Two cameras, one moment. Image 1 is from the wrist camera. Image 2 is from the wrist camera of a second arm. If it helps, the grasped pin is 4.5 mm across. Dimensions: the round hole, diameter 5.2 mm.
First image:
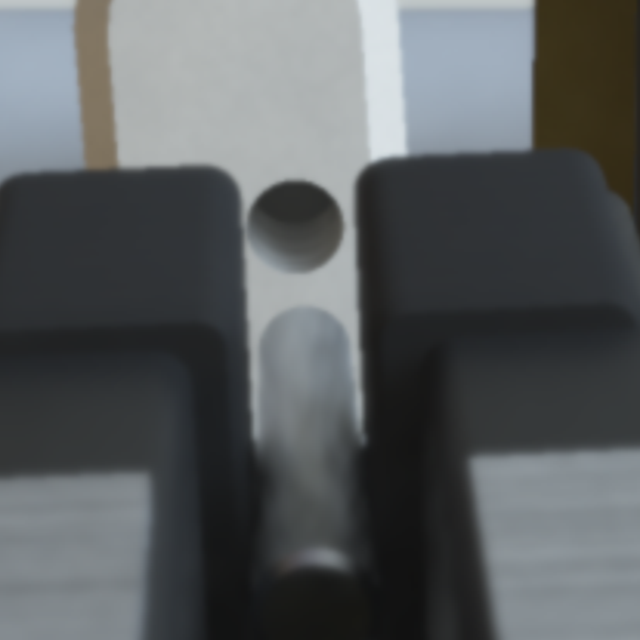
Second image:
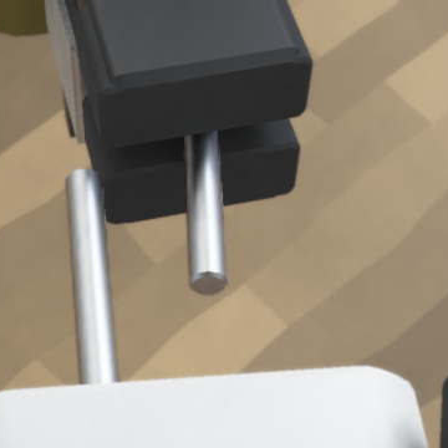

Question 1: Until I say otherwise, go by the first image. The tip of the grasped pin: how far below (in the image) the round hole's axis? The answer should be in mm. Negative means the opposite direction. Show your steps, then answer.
Tip at [304, 349], round hole at [295, 227]
Gap along the axis ≈ 14.5 mm
Pushed straight in, it lands at [301, 271]
Its miss has a component of 44.7 px down in the image
Scale that way ≈ 18.16 px/mm
Offset = 44.7 / 18.16 = 2.5 mm
So: 2.5
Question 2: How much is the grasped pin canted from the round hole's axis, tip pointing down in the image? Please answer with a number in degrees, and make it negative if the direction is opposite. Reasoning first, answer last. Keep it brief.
Tip at [304, 349]
30 mm back along its center line: [311, 514]
If it were straight, that would be at [314, 573]
The difference has a component of 58.1 px up in the image
At about 24.77 px/mm, that's 58.1 / 24.77 = 2.3 mm
Its tail end leans asin(2.3 / 30) = 4° that way, so its tip points down in the image
So: 4
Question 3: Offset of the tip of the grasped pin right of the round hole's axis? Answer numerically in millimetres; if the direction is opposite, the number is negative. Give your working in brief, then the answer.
Tip at [304, 349], round hole at [295, 227]
Gap along the axis ≈ 14.5 mm
Pushed straight in, it lands at [301, 271]
Its miss has a component of 5.8 px right
Scale that way ≈ 18.83 px/mm
Offset = 5.8 / 18.83 = 0.3 mm
So: 0.3
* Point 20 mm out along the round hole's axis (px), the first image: [299, 332]
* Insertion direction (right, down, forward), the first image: [-0.03, -0.20, 0.98]
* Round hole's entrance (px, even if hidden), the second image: [247, 394]
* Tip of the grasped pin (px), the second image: [208, 285]
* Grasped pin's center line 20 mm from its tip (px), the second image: [201, 154]
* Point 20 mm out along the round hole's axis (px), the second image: [223, 247]
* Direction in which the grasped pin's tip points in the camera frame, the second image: [0.02, 0.84, -0.54]
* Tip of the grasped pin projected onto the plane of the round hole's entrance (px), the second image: [224, 395]
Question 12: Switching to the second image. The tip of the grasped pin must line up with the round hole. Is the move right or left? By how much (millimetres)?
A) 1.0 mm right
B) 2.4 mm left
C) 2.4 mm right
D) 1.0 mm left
C
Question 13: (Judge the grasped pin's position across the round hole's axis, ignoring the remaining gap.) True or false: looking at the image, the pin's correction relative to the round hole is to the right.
True
